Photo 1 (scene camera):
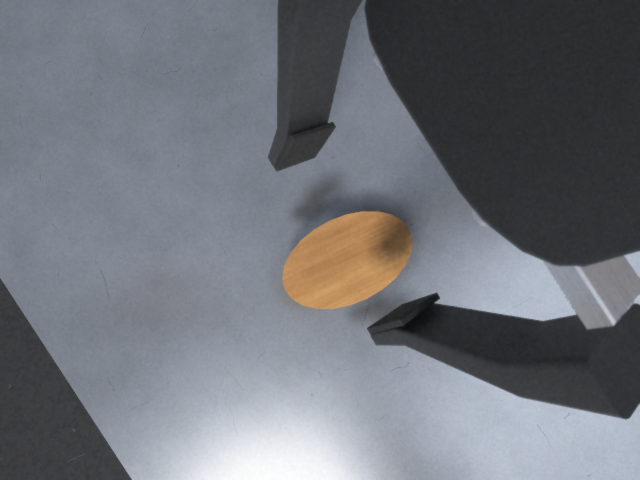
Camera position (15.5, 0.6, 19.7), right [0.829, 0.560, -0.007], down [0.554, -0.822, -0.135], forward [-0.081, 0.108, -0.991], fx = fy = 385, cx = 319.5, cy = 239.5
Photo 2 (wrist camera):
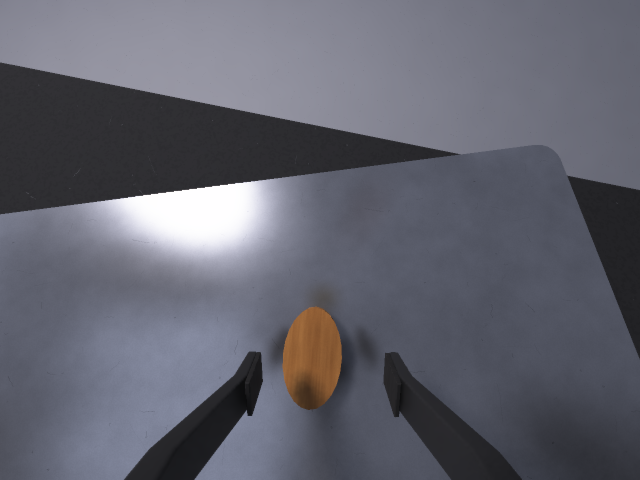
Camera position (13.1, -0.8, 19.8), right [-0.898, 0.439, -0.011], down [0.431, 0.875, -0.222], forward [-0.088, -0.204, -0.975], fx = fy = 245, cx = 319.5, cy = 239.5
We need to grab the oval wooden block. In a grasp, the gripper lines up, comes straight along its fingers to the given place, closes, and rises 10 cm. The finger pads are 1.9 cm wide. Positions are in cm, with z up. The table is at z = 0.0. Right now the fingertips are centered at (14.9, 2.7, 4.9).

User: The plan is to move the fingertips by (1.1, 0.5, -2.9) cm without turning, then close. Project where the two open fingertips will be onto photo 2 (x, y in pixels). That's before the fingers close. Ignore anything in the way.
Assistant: (260, 368) and (362, 369)

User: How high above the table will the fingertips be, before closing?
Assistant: 1.9 cm

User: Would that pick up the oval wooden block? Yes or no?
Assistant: No

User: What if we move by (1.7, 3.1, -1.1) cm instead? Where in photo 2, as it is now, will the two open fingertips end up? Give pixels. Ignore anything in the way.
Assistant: (259, 428) and (379, 429)

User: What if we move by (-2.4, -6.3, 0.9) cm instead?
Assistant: (253, 245) and (370, 245)
